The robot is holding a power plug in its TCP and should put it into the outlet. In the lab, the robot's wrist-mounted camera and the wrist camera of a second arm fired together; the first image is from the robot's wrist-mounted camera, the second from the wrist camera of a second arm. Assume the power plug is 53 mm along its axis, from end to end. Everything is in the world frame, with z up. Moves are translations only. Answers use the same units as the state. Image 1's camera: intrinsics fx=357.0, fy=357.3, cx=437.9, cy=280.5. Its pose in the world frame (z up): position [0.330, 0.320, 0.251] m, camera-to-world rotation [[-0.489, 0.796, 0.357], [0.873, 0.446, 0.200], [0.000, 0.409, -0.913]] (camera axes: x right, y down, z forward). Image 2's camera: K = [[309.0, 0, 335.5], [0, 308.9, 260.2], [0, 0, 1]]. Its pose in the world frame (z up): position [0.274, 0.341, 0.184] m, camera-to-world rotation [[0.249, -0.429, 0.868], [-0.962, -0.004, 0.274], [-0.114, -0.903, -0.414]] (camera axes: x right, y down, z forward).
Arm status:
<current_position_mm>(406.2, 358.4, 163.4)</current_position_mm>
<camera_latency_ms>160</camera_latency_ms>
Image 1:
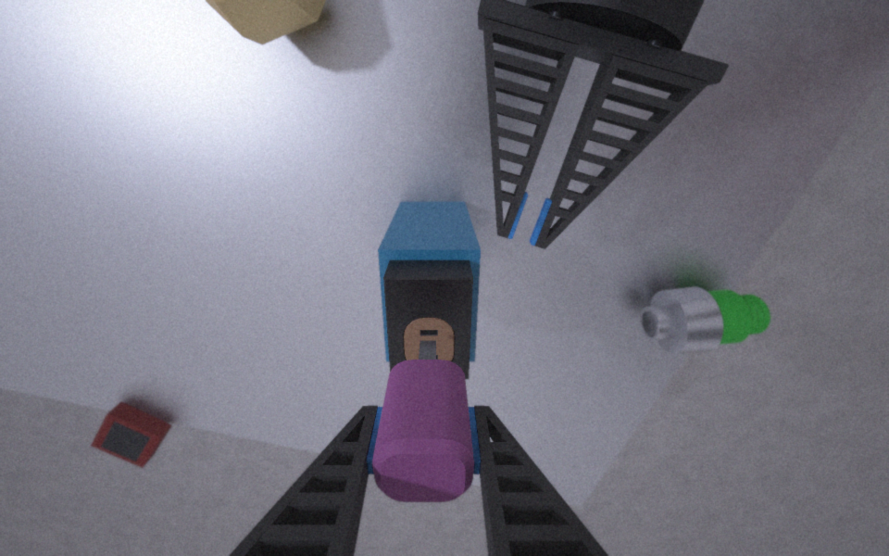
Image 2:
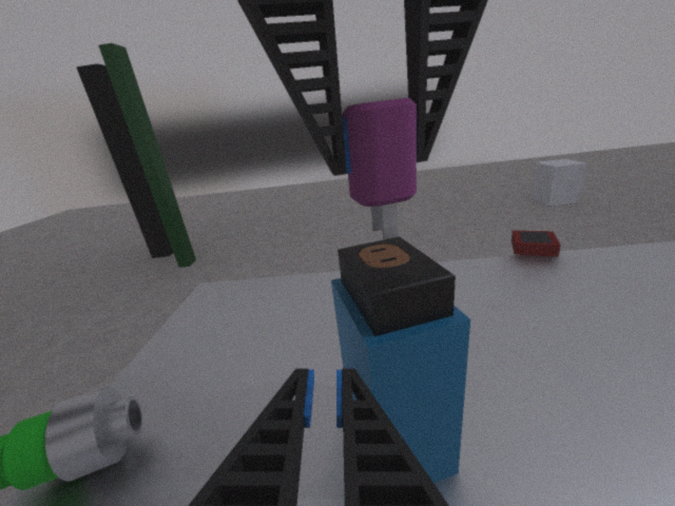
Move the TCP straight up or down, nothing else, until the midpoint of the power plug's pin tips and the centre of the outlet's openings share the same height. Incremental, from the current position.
(0.0, 0.0, -11.6)
